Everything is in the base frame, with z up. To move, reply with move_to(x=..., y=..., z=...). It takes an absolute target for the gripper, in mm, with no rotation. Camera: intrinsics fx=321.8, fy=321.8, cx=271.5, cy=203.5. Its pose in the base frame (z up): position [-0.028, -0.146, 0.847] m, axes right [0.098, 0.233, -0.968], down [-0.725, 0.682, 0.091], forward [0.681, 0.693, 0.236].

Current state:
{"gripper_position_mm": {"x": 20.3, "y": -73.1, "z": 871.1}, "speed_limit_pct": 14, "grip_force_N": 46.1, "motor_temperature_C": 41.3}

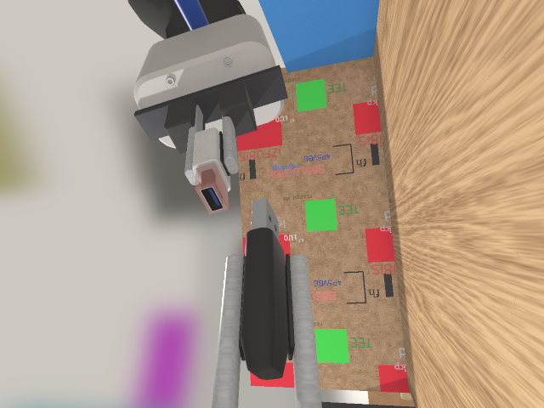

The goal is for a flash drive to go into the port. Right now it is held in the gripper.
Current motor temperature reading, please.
41.3 C
